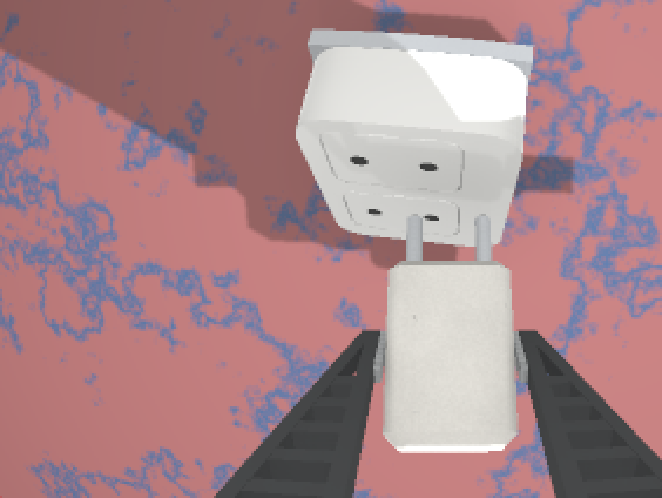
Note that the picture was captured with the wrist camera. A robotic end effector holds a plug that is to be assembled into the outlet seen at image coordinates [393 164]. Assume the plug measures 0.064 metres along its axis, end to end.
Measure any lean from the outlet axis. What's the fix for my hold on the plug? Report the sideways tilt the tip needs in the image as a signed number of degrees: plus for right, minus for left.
6.1°
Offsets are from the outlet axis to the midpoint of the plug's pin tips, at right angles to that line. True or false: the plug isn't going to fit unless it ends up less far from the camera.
True
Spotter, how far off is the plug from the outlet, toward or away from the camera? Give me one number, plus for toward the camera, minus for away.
-11.4 mm
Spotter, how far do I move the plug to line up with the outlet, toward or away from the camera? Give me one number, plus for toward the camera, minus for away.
+11.4 mm
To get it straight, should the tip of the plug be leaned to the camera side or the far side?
Lean it 9.1° to the camera side.
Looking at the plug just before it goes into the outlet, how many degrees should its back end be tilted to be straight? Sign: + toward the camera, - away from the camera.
-9.1°
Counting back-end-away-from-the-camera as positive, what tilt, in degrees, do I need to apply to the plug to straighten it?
9.1 degrees
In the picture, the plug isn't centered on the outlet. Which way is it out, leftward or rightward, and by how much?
Rightward, 17.1 mm
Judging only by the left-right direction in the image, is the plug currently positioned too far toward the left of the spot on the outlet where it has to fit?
No
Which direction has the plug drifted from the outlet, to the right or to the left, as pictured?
It has drifted to the right.
